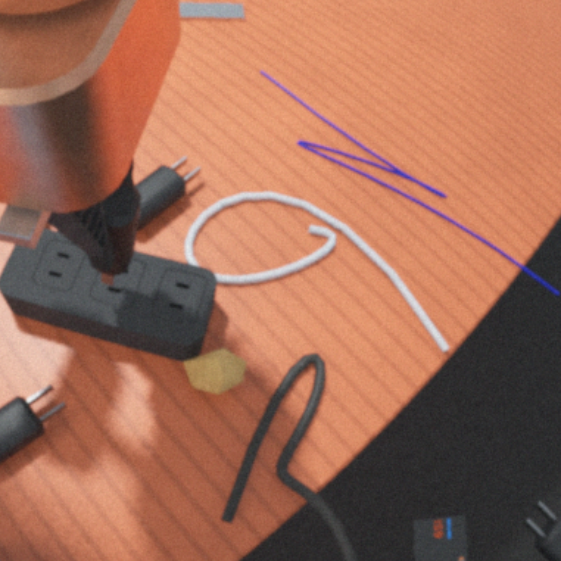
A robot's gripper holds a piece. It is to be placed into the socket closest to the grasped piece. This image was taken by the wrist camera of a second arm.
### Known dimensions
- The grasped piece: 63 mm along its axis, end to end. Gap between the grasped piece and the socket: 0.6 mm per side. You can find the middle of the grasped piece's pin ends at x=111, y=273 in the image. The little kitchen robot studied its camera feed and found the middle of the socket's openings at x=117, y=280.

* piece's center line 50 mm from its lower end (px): x=115, y=216
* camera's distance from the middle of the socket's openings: 31.4 cm
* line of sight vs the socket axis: 29.0°
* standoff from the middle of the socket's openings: 16.0 mm
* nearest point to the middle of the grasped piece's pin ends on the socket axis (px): x=115, y=265
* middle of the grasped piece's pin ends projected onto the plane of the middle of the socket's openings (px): x=114, y=287
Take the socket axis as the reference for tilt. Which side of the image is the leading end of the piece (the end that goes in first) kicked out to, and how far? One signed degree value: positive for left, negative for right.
7.6°
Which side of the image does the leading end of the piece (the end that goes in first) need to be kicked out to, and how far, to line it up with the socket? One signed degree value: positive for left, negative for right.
-7.6°
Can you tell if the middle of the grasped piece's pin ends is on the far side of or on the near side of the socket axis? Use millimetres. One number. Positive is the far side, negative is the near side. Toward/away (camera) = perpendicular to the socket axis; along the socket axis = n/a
-4.2
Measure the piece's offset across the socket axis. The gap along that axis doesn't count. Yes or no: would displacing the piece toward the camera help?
No
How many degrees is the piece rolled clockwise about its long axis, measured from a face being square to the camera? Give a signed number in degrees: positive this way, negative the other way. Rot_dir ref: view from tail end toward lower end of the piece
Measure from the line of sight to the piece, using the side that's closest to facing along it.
15.0
